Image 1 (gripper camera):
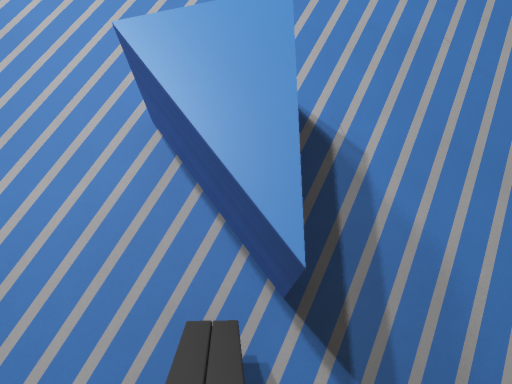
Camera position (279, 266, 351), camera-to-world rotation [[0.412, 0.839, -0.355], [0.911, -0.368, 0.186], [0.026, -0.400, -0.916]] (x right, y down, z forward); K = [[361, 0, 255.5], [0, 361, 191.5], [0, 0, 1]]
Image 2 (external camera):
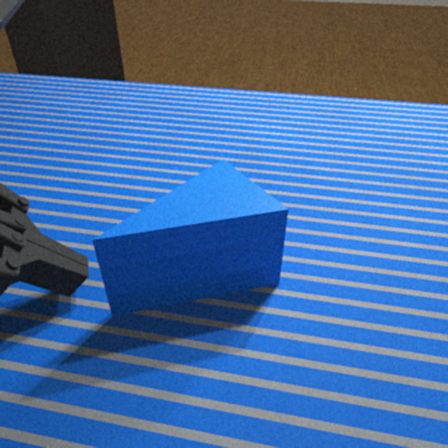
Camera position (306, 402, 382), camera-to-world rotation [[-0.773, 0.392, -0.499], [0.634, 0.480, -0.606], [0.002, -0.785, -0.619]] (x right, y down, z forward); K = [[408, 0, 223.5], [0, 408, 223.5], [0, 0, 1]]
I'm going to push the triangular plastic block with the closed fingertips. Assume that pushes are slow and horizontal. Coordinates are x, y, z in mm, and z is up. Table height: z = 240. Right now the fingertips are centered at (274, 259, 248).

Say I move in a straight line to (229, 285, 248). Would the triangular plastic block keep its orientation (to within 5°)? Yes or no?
No

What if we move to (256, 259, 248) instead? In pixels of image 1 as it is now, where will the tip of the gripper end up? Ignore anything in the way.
(189, 279)

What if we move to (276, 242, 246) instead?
(153, 379)
